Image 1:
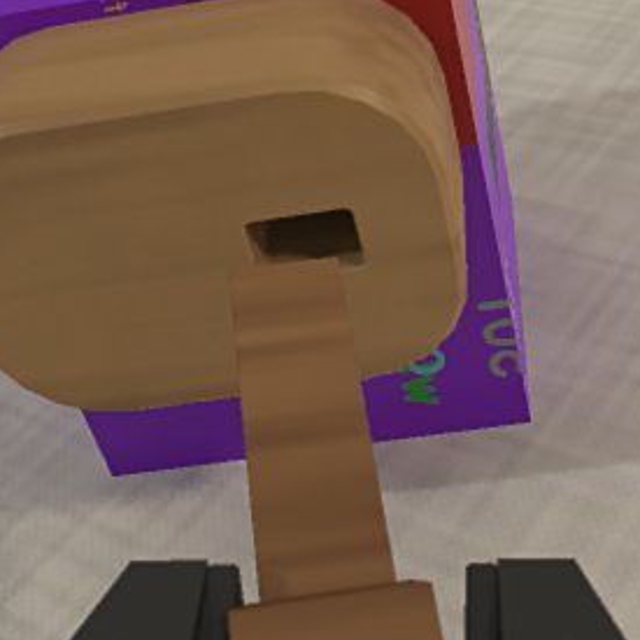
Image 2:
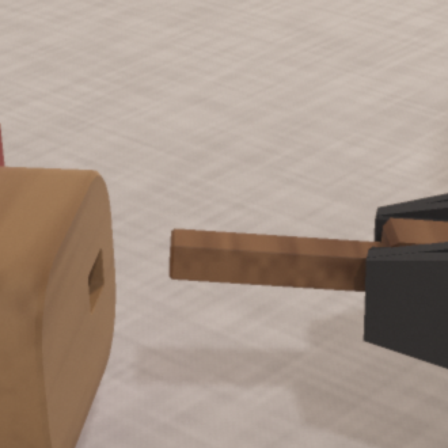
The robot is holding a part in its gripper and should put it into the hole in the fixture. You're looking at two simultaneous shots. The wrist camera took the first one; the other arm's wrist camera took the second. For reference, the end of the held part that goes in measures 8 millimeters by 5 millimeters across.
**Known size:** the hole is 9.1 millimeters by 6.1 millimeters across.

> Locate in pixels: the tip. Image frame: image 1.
(285, 283)
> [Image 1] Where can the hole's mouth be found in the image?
(305, 245)
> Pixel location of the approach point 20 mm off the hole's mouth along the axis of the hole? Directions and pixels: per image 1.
(285, 418)
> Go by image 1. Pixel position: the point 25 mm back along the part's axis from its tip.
(323, 565)
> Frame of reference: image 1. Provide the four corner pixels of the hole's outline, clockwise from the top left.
(242, 224), (351, 208), (366, 266), (261, 281)
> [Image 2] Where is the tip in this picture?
(169, 253)
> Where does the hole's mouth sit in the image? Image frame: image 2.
(96, 281)
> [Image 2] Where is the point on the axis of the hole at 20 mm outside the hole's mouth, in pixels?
(236, 287)
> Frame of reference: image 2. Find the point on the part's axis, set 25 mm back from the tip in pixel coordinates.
(347, 265)
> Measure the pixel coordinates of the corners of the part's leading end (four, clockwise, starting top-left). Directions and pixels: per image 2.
(171, 230), (170, 246), (168, 277), (169, 260)
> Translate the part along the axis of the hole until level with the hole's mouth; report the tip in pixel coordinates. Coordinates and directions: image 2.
(94, 250)
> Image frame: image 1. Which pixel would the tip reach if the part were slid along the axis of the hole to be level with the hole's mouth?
(296, 199)
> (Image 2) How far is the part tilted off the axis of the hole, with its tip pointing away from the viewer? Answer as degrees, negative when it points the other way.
-10.7
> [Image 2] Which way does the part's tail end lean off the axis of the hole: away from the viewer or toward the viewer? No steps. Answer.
Away
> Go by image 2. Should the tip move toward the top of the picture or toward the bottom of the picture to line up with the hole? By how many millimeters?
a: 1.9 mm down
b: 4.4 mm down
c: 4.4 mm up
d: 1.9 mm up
b
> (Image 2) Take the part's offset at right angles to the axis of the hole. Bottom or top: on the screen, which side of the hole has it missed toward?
top
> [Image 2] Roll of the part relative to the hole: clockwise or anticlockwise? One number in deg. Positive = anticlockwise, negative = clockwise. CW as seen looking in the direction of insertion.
-10.0
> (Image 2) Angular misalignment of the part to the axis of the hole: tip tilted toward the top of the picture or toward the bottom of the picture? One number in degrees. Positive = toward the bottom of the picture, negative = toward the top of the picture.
-1.1
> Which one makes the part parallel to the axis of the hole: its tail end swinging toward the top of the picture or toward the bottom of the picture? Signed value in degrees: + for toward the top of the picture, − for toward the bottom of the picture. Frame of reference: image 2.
1.1
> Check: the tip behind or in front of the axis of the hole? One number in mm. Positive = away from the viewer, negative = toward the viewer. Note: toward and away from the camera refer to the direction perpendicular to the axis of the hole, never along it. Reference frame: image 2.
-1.9
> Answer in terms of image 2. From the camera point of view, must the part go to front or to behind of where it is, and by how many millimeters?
To behind, 1.9 mm
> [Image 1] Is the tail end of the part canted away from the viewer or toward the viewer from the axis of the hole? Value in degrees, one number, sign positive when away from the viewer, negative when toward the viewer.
2.8
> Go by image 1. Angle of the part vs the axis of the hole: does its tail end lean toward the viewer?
No
